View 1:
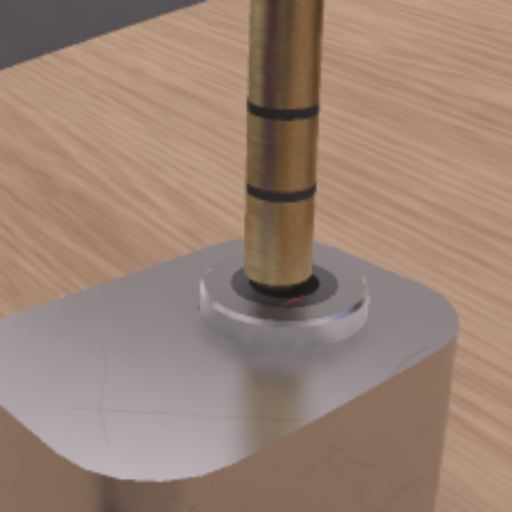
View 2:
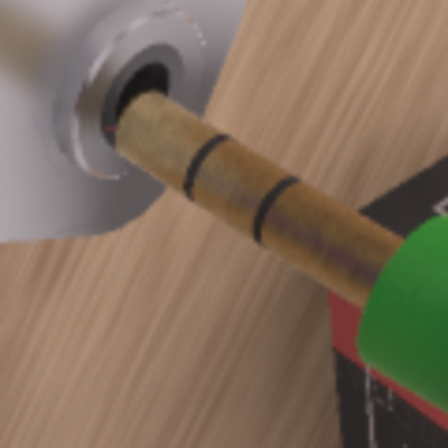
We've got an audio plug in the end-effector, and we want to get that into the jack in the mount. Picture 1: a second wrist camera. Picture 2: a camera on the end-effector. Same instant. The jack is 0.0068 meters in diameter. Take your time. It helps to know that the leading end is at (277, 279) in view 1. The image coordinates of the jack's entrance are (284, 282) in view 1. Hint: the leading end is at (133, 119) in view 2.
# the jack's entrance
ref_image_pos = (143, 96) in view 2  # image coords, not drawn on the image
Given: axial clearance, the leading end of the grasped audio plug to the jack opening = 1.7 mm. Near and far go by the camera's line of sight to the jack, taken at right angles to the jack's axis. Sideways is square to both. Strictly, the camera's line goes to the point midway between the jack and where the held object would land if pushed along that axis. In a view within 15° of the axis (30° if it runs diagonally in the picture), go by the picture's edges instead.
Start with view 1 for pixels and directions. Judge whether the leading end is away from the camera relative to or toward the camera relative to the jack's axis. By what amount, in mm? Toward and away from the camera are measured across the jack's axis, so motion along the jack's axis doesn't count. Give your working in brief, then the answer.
View 1: leading end at (277, 279), jack at (284, 282)
View 2: leading end at (133, 119), jack at (143, 96)
Let g be the gap along the axis, d the offset away from view 1's camera, and s the offset to the right in view 1
s ≈ -0.7 mm
In view 1 it looks 0.3 mm out along the axis: 0.9 g + 0.44 d = 0.3
In view 2 it looks 2.1 mm across the axis (down is positive): -0.89 d + 0.46 s = 2.1
Solving: g = 1.7 mm, d = -2.7 mm
Answer: 2.7 mm toward
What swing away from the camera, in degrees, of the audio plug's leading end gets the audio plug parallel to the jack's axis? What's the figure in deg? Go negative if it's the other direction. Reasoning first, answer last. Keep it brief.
Leading end at (277, 279)
20 mm back along its center line: (284, 71)
If it were straight, that would be at (284, 71)
The difference has a component of 0.0 px away from the camera
At about 2.86 px/mm, that's 0.0 / 2.86 = 0.0 mm
Its tail end leans asin(0.0 / 20) = 0° that way
Answer: 0
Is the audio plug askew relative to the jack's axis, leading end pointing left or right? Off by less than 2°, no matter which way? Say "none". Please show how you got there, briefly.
Leading end at (277, 279)
20 mm back along its center line: (284, 71)
If it were straight, that would be at (284, 71)
The difference has a component of 0.0 px left
At about 11.54 px/mm, that's 0.0 / 11.54 = 0.0 mm
Its tail end leans asin(0.0 / 20) = 0° that way
Answer: none
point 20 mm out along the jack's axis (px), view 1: (291, 82)
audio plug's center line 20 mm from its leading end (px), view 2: (311, 231)
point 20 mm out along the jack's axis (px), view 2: (317, 204)
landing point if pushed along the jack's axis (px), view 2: (120, 111)
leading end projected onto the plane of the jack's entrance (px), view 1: (277, 295)
